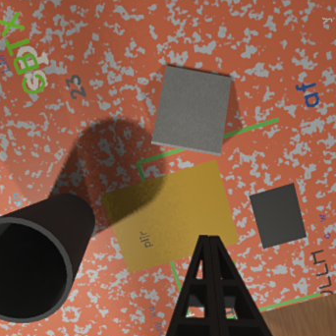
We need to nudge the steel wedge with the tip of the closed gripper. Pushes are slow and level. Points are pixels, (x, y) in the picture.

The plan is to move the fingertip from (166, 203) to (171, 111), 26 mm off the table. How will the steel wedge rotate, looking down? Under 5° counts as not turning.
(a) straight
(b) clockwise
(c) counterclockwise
b
